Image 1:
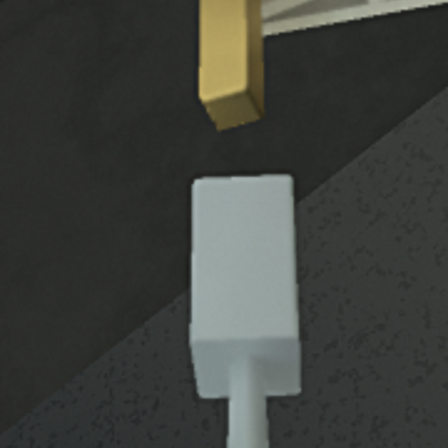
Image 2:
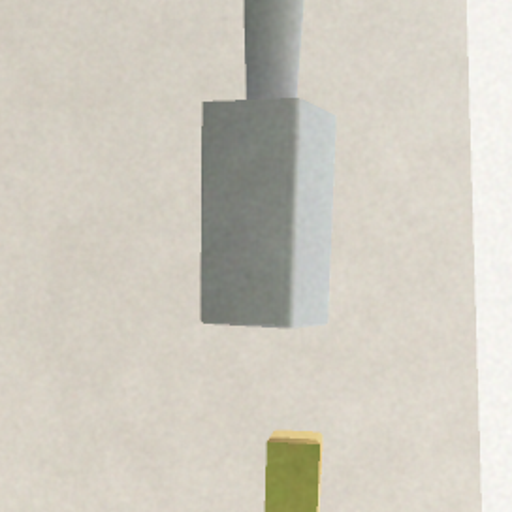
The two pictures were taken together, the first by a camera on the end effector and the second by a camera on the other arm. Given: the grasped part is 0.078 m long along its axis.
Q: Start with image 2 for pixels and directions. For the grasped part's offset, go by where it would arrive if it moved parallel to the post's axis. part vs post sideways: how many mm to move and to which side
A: 4 mm, right
